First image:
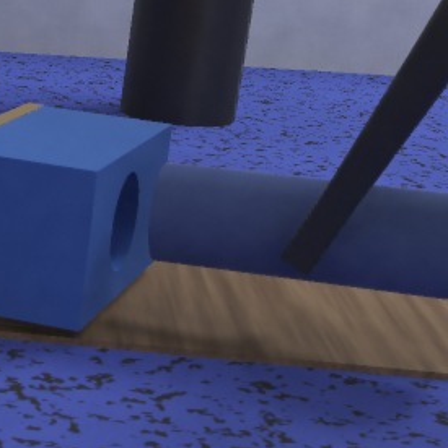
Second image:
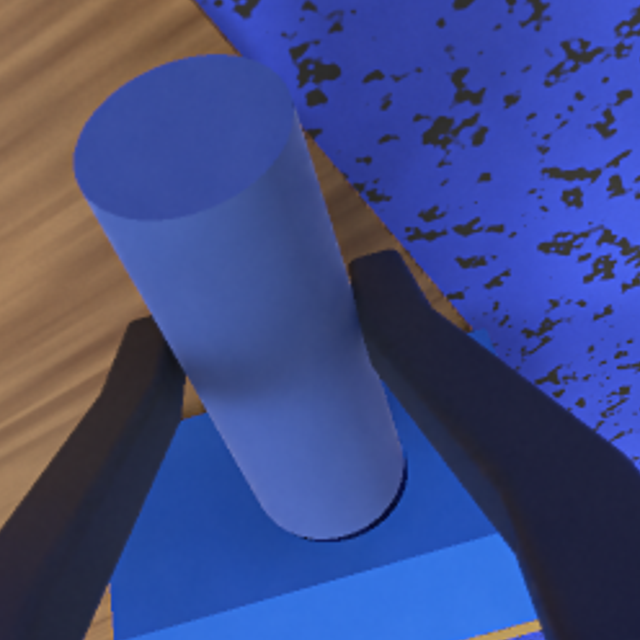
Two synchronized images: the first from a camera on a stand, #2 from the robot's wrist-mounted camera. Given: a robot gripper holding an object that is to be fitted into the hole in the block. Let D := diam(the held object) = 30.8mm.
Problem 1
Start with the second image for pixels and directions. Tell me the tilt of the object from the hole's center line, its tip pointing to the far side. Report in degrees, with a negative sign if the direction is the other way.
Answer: 2
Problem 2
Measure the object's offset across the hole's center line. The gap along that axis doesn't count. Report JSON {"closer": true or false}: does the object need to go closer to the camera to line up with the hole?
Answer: {"closer": false}
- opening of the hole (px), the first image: (124, 221)
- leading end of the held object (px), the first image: (161, 211)
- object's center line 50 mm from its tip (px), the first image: (324, 231)
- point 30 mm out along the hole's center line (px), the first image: (218, 237)
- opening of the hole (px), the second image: (333, 472)
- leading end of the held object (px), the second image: (327, 467)
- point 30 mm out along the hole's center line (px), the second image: (301, 395)
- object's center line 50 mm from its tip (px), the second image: (266, 326)
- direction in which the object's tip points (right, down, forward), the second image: [0.26, 0.61, 0.75]
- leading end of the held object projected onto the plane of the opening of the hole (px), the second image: (338, 493)
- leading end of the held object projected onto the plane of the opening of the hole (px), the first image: (126, 206)
